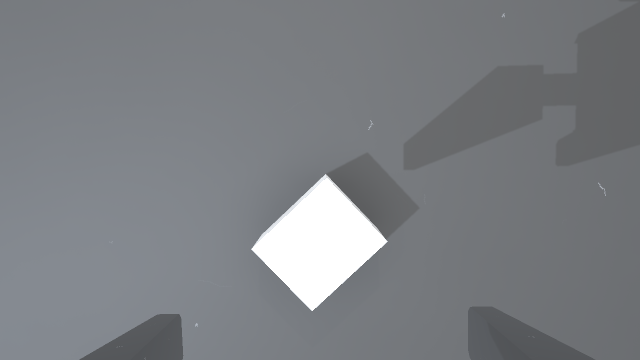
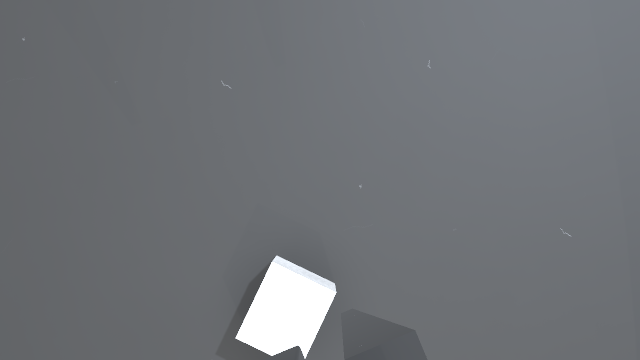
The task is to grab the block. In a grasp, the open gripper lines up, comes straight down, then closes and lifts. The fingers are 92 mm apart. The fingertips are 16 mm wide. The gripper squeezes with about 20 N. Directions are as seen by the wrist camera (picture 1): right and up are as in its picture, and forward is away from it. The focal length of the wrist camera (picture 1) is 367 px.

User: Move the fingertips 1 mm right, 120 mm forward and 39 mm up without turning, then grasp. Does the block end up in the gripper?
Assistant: No.

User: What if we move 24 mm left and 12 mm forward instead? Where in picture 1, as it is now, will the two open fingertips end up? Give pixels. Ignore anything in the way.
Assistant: (126, 322) and (386, 316)

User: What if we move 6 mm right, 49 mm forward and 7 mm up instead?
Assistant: (236, 274) and (438, 269)

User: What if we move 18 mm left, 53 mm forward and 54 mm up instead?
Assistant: (186, 171) and (383, 166)
